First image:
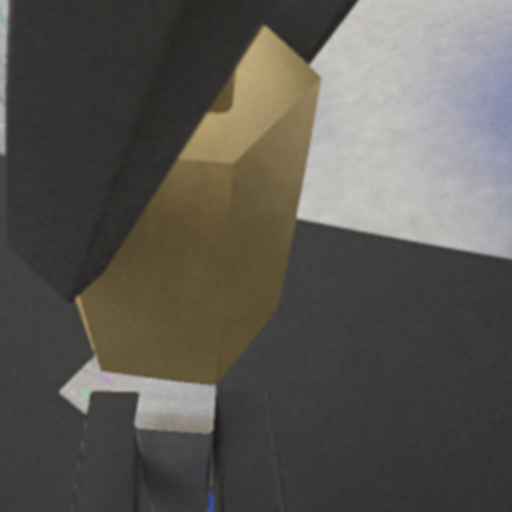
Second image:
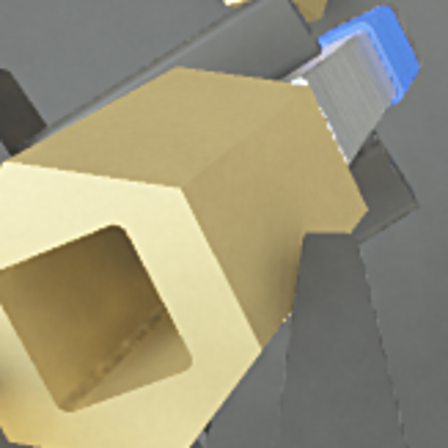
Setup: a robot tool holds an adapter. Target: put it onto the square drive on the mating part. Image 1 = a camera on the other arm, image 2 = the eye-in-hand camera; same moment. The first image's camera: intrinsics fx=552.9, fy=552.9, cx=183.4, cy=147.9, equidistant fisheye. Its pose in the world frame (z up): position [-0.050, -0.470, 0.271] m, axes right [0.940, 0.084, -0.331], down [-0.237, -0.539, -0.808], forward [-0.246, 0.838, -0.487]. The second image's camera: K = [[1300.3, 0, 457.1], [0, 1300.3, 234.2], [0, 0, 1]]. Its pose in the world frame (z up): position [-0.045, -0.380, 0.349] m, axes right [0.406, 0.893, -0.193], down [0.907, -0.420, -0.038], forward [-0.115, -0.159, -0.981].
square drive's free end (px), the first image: [176, 398]
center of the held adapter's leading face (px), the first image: [172, 299]
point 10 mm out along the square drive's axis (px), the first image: [175, 365]
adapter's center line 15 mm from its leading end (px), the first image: [169, 226]
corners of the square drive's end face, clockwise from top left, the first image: [144, 366], [216, 370], [212, 433], [133, 427]
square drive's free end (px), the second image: [282, 143]
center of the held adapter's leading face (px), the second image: [238, 188]
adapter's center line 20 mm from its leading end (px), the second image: [167, 252]
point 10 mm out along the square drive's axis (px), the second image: [266, 159]
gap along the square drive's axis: 0.0256 m
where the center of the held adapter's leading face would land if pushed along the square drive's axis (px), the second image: [282, 143]
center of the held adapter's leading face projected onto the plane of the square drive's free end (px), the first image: [176, 398]
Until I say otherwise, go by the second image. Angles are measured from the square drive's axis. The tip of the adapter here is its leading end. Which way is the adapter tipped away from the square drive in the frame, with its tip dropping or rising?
rising
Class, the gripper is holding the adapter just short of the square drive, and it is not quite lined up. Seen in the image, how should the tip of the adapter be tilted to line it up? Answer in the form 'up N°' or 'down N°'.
down 4°
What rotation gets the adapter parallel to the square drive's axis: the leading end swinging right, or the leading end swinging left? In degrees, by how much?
6° left
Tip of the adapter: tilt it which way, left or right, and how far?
6° to the left
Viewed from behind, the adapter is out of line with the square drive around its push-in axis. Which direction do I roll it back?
Counterclockwise
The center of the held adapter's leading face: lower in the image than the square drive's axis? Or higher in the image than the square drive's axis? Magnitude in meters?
0.0000 m
